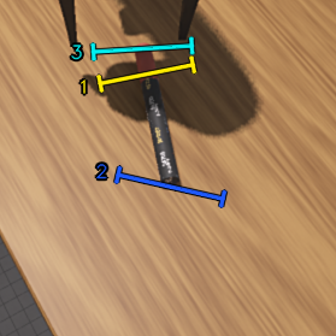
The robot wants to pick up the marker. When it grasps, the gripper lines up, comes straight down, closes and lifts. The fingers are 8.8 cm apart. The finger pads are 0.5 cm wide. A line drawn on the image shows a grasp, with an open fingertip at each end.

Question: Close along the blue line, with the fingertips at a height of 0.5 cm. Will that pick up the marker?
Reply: No
